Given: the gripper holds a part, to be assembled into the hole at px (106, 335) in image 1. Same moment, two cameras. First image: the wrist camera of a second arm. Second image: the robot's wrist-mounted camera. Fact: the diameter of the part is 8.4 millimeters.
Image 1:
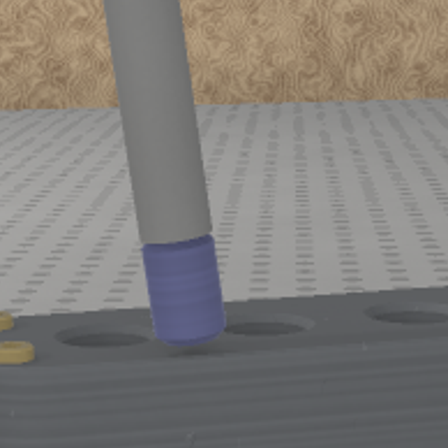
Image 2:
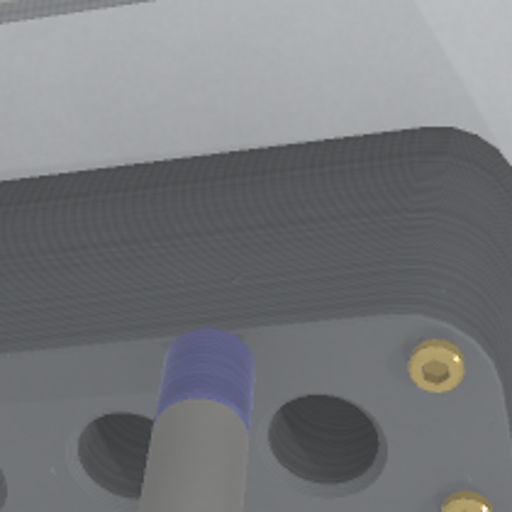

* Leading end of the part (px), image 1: [191, 338]
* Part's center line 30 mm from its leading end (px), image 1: [152, 79]
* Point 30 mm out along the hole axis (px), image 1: [98, 87]
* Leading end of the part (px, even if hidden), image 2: [210, 360]
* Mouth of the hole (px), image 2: [321, 446]
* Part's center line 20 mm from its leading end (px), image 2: [193, 493]
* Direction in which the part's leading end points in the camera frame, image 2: [-0.01, -0.61, 0.79]
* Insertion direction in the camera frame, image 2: [0.12, -0.62, 0.77]
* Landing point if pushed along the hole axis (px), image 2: [214, 350]
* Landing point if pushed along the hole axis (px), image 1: [192, 352]
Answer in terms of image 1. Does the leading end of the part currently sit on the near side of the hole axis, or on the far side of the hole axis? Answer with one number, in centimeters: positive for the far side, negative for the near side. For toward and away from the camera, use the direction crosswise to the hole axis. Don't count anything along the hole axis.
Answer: -1.01
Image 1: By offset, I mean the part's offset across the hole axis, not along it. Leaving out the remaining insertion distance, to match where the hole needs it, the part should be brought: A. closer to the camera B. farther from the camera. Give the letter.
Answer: B
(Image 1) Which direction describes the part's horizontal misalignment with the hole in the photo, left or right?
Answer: Right
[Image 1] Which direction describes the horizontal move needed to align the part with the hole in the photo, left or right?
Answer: Left
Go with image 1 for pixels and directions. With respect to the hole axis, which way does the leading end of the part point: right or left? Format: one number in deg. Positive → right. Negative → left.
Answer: 7
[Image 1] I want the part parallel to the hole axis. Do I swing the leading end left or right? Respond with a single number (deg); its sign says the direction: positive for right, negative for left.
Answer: -7
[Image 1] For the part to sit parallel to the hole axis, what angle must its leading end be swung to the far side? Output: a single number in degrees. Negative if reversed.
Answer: -2
